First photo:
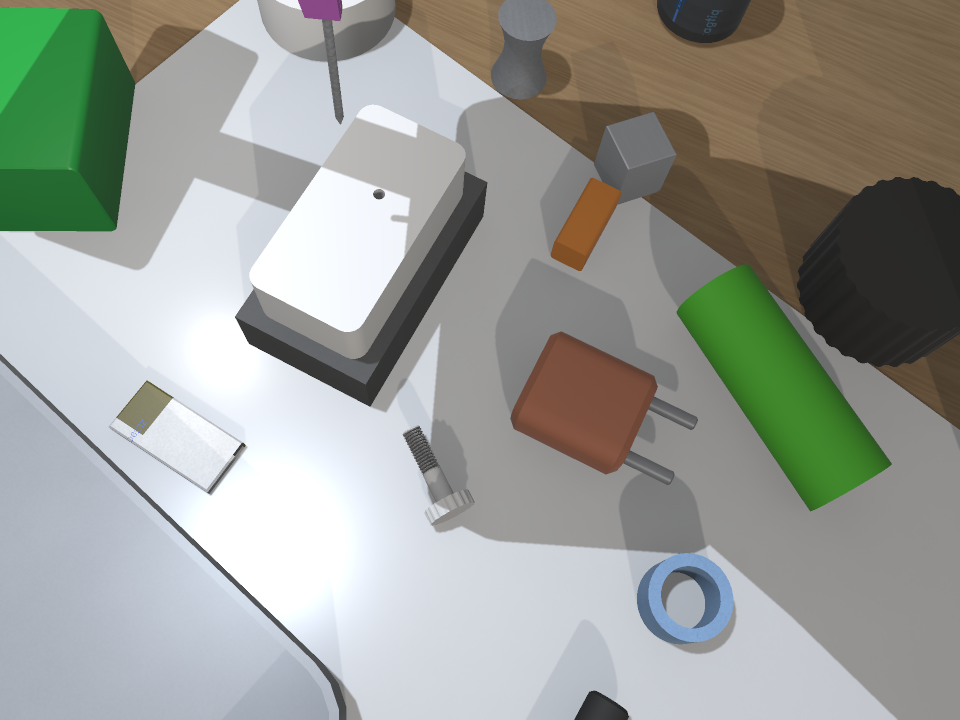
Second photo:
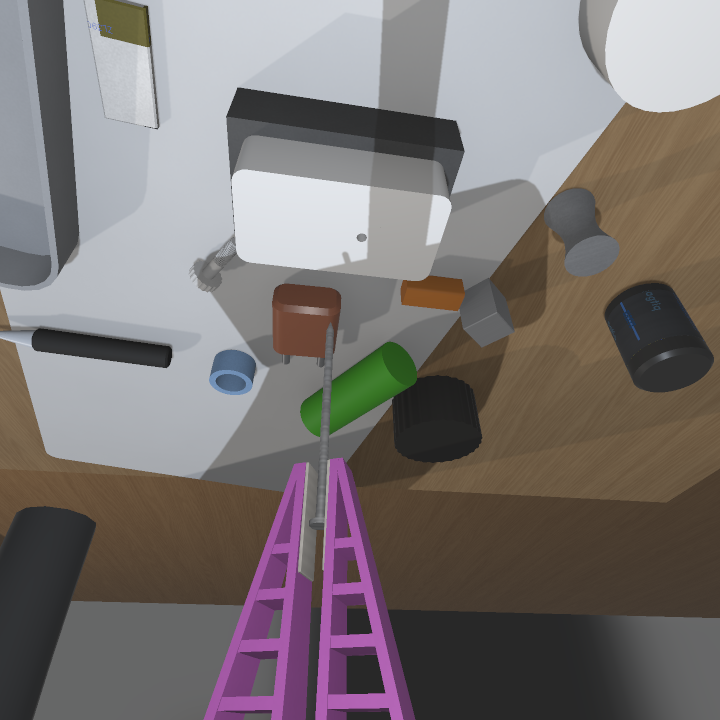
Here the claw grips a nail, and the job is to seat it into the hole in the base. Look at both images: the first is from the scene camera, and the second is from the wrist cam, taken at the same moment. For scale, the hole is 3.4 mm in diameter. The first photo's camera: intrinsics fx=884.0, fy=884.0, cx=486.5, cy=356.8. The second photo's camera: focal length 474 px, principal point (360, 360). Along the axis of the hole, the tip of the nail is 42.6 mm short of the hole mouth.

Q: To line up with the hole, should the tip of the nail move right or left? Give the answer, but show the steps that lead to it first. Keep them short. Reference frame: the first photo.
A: Tip at (340, 124), hole at (379, 194)
Gap along the axis ≈ 42.6 mm
Pushed straight in, it lands at (354, 213)
Its miss has a component of 27.0 px left
Scale that way ≈ 3.56 px/mm
Offset = 27.0 / 3.56 = 7.6 mm
So: Right
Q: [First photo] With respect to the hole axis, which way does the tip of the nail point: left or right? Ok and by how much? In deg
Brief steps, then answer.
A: Tip at (340, 124)
30 mm back along its center line: (329, 37)
If it were straight, that would be at (327, 36)
The difference has a component of 2.1 px right
At about 4.94 px/mm, that's 2.1 / 4.94 = 0.4 mm
Its tail end leans asin(0.4 / 30) = 1° that way, so its tip points left
So: 1° left
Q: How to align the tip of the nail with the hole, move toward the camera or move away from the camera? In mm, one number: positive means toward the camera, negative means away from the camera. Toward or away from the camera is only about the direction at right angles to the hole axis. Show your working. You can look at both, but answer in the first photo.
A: The first photo: tip at (340, 124), hole at (379, 194)
The second photo: tip at (330, 322), hole at (361, 237)
Let g be the gap along the axis, d the offset away from the first photo's camera, and s the offset to the right in the first photo
s ≈ -7.6 mm
In the first photo it looks 16.9 mm out along the axis: 0.51 g + 0.86 d + 0.02 s = 16.9
In the second photo it looks 22.0 mm out along the axis: 0.6 g - 0.37 d + 0.71 s = 22.0
Solving: g = 42.4 mm, d = -5.3 mm
So: -5.3
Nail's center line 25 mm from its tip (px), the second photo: (326, 401)
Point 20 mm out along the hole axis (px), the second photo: (361, 278)
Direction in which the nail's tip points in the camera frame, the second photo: [0.00, -0.79, 0.62]
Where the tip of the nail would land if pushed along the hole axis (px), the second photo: (335, 227)
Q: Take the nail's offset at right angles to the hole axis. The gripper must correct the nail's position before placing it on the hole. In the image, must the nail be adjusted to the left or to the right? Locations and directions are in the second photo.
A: To the right
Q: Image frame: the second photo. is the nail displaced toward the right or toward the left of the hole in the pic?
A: toward the left
